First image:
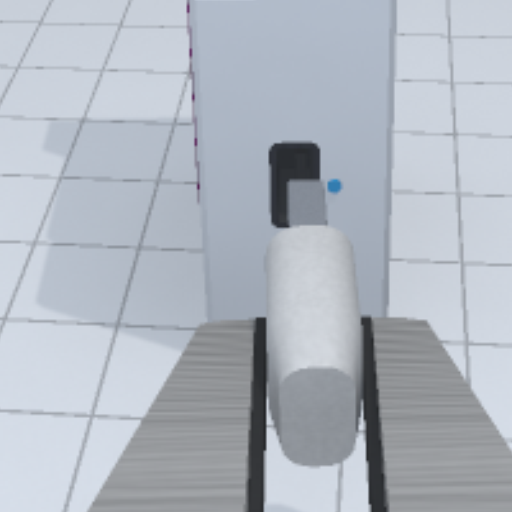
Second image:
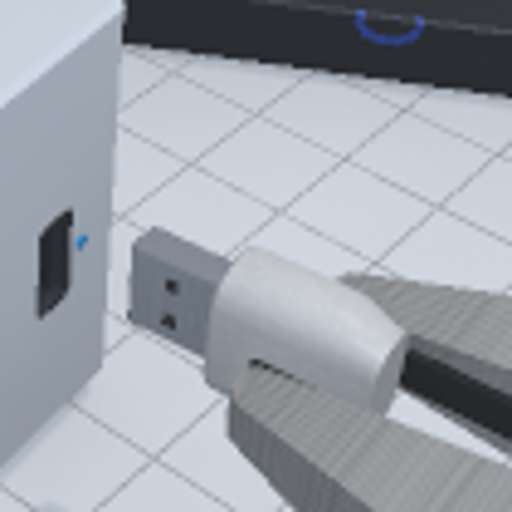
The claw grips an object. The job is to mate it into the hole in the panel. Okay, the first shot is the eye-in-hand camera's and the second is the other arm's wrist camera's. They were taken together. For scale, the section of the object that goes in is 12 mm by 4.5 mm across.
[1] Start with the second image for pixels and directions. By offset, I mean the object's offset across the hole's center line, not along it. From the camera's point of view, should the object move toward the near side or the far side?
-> Toward the far side.
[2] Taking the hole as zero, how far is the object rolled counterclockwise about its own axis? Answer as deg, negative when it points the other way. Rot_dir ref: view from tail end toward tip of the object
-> 1
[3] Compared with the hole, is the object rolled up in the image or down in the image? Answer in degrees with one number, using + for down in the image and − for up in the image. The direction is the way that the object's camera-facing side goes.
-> 1
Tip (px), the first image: (306,218)
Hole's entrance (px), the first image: (295,185)
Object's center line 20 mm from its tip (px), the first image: (313,335)
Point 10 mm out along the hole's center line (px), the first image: (296,235)
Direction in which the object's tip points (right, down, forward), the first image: [-0.02, -0.45, 0.89]
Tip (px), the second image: (139,273)
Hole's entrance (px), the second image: (54,264)
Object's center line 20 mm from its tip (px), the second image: (290,345)
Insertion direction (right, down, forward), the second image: [-0.79, -0.44, 0.43]
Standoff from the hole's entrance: 11 mm
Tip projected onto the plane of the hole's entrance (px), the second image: (61,235)
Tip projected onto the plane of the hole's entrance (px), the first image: (304,163)
